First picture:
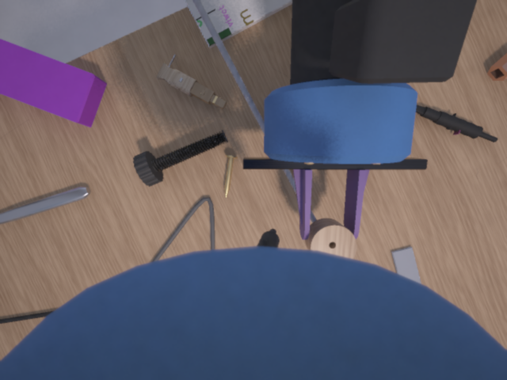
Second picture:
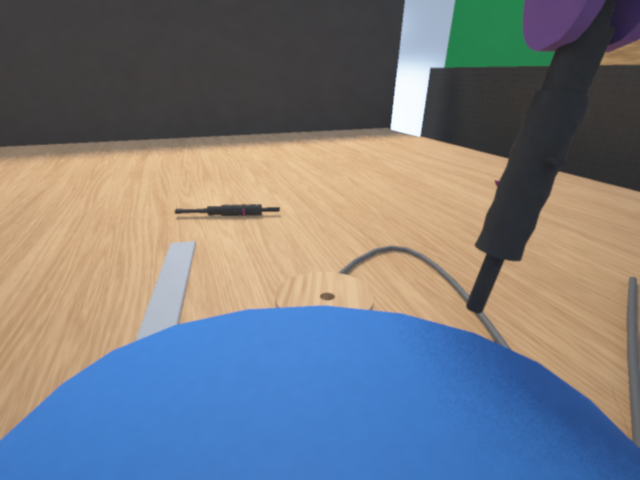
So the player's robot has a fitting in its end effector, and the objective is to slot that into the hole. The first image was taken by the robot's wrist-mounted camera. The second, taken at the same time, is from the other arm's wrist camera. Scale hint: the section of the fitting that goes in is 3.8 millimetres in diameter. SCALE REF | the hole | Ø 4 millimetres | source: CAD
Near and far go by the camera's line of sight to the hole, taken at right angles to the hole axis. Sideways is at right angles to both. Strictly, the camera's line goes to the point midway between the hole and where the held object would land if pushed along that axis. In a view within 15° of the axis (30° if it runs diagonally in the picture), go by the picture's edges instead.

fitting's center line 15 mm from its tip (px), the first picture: (270, 240)
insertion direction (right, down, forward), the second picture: [-0.01, 0.94, 0.35]

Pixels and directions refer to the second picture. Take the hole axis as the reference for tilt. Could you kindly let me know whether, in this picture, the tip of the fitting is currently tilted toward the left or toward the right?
The tip is tilted toward the left.

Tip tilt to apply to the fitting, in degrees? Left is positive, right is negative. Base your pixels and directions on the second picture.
-9°
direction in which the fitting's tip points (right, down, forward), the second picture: [-0.18, 0.92, 0.35]
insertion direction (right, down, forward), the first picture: [0.01, -0.13, 0.99]
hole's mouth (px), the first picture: (332, 245)

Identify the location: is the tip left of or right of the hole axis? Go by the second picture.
right

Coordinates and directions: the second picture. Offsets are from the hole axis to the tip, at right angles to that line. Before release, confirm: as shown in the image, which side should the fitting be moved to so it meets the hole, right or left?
Left
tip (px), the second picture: (473, 309)
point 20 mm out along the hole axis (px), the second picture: (329, 223)
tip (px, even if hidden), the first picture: (273, 231)
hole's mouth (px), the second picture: (327, 296)
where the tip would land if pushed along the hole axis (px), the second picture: (471, 318)
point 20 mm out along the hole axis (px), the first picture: (344, 259)
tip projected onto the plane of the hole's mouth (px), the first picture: (272, 230)

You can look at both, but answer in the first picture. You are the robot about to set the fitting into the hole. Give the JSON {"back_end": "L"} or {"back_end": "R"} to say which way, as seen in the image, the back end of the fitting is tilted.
{"back_end": "L"}

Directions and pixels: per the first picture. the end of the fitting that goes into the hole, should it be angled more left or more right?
left
